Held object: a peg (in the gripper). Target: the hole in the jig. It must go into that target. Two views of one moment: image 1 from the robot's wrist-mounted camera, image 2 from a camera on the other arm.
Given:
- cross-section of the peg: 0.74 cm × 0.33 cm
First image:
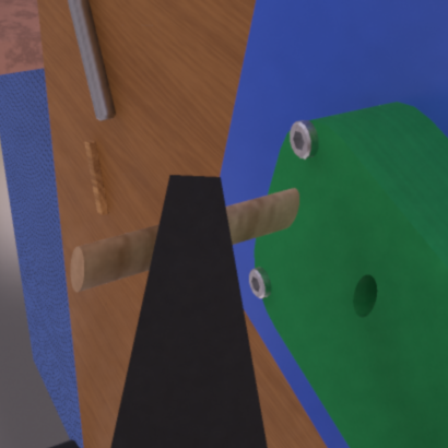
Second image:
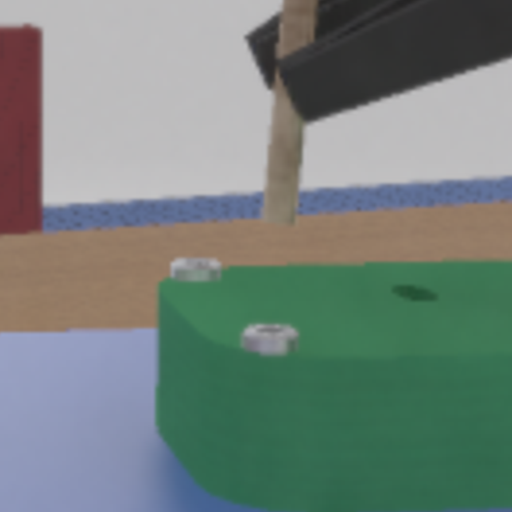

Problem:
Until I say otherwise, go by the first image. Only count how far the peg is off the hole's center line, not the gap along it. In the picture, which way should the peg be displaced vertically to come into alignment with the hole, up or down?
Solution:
Down
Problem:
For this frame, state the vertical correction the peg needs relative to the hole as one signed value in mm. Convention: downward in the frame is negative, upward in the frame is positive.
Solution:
-15.0 mm
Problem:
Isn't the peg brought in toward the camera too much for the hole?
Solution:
No
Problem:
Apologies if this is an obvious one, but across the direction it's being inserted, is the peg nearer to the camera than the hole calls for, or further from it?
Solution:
further
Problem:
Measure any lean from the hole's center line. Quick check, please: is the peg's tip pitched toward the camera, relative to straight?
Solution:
No
